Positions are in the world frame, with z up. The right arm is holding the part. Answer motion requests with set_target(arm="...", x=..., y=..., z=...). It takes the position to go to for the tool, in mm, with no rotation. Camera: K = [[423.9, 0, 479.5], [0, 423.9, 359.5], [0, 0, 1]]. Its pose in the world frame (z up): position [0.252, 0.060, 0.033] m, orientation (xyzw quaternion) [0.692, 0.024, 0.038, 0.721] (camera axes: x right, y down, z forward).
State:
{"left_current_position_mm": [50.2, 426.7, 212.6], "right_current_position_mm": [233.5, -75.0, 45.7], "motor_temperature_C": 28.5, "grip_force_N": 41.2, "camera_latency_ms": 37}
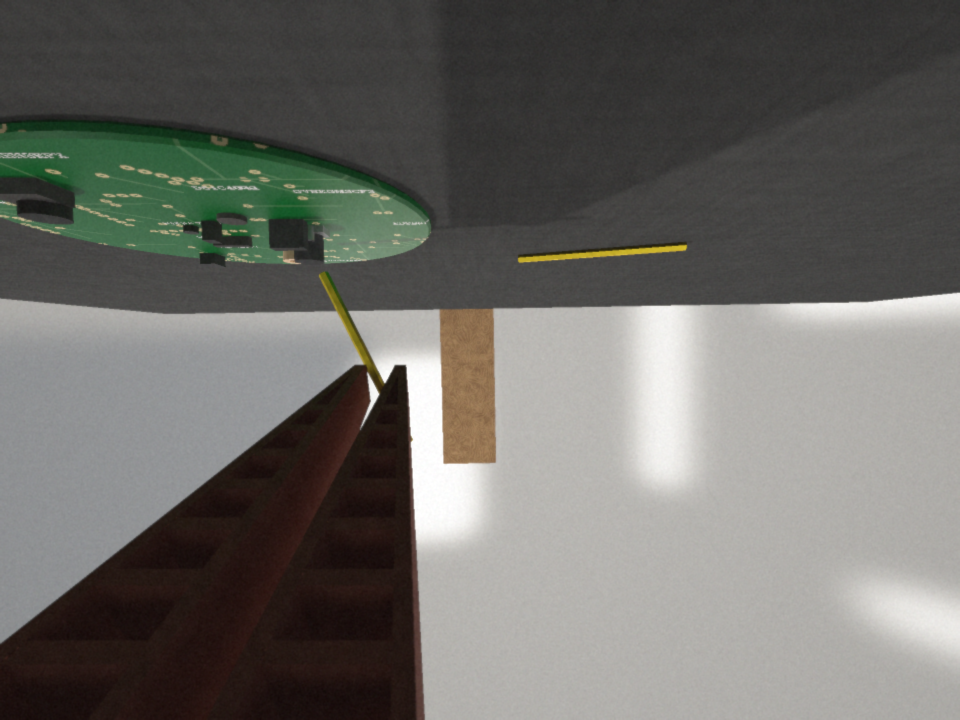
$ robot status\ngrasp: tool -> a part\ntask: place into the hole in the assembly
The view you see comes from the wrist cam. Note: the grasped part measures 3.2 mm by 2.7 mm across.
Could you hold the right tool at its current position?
set_target(arm="right", x=233.5, y=-75.0, z=45.7)
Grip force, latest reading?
41.2 N
